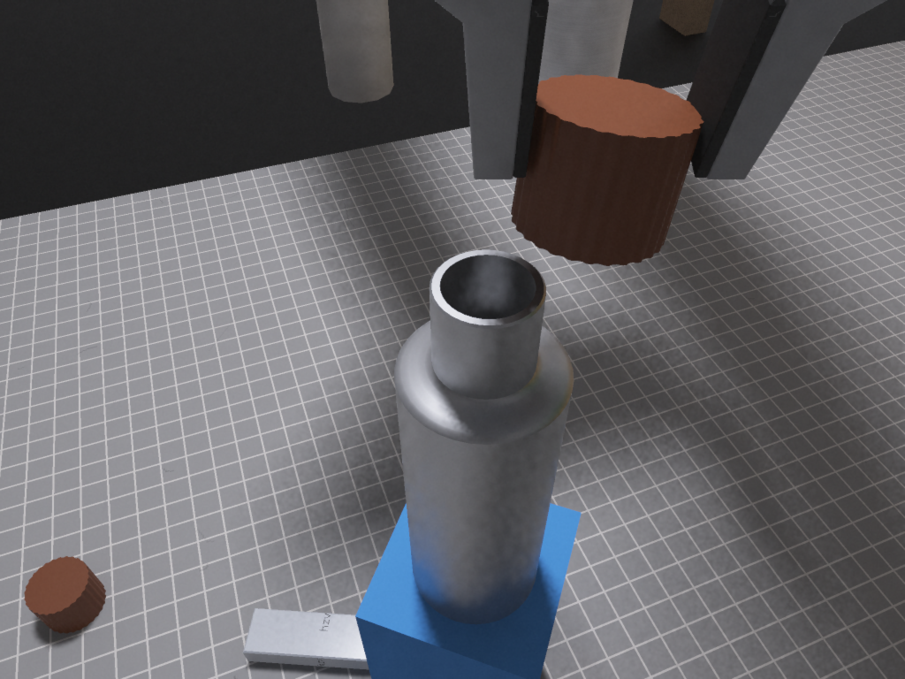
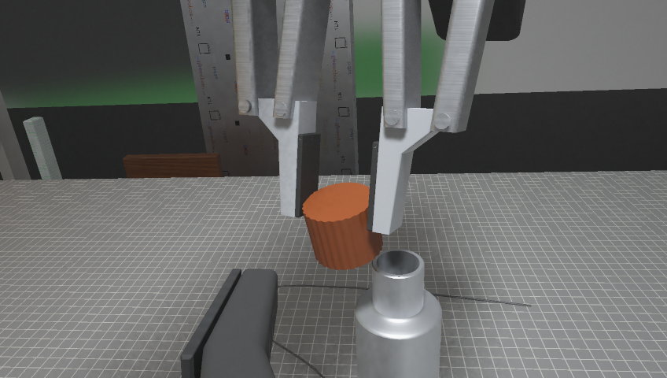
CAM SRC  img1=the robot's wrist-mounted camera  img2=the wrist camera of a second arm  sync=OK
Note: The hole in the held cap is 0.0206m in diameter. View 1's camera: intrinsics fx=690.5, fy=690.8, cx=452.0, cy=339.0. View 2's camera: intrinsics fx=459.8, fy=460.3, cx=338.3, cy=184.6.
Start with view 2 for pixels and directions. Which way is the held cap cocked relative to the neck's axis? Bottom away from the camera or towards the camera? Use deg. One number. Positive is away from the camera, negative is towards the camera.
+5
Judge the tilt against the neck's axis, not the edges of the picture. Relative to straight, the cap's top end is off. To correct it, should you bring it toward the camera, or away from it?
away
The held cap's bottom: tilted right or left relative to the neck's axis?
Right
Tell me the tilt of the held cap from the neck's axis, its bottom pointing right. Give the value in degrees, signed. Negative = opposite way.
+8
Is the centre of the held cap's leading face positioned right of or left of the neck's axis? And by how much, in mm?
Left, 18.0 mm
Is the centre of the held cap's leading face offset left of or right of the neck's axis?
Left
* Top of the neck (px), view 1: x=487, y=285
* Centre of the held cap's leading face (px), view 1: x=587, y=224
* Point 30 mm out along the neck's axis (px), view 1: x=495, y=118
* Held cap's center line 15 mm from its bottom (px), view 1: x=608, y=137
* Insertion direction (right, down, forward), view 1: [0.00, 0.69, 0.72]
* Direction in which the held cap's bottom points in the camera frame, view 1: [-0.09, 0.78, 0.62]
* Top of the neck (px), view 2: x=397, y=262
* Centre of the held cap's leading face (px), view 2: x=348, y=247
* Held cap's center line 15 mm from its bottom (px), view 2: x=340, y=213
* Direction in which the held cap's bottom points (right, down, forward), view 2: [0.19, 0.86, 0.47]
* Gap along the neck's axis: 7.0 mm
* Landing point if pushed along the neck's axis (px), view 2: x=349, y=263
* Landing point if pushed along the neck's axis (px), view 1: x=581, y=257
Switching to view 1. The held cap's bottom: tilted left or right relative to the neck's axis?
Left
